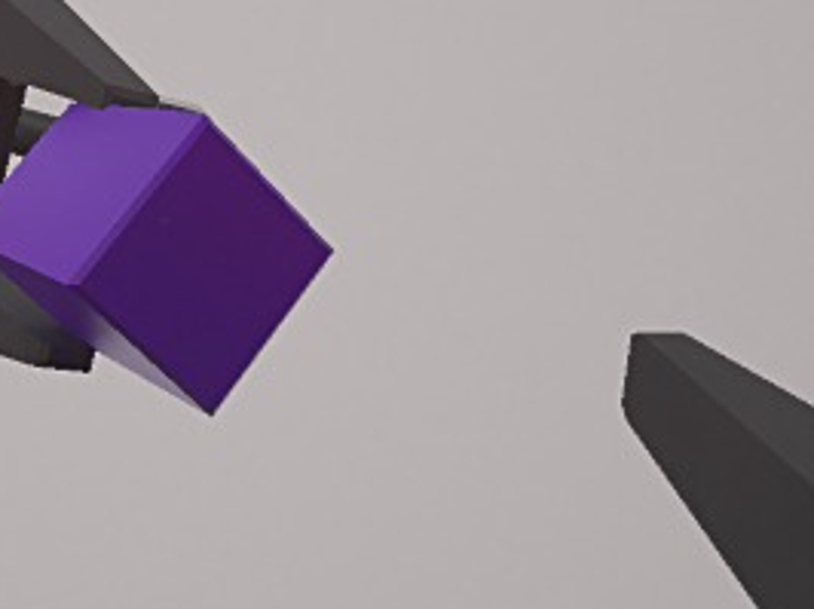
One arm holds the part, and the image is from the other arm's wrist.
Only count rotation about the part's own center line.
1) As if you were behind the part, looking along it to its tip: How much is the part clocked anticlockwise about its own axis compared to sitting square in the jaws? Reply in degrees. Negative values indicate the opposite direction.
30
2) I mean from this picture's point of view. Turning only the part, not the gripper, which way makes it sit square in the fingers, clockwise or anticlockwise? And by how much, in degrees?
anticlockwise, 30°
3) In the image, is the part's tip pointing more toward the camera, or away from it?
toward
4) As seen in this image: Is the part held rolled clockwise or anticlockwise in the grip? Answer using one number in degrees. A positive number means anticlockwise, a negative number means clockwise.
-30
